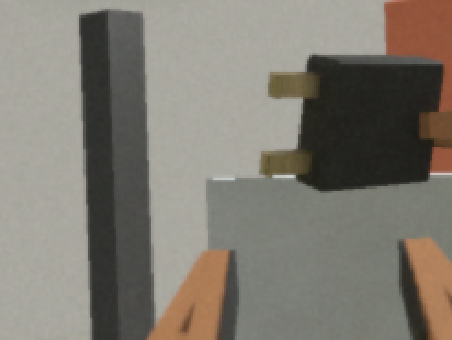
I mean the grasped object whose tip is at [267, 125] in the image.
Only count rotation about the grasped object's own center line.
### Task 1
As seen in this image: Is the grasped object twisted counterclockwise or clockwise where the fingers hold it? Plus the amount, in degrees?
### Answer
Clockwise, 15°

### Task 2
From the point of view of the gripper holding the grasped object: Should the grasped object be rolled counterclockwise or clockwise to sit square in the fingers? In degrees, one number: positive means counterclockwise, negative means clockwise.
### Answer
-15

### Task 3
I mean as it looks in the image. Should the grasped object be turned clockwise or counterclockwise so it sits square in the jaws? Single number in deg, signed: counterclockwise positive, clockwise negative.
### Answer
15
